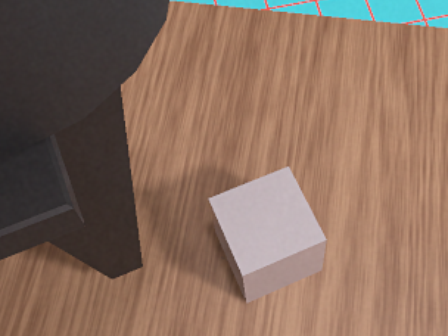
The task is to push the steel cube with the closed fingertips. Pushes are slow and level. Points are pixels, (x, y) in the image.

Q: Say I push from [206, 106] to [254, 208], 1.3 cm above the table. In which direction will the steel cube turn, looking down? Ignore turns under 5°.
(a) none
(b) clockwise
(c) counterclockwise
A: a
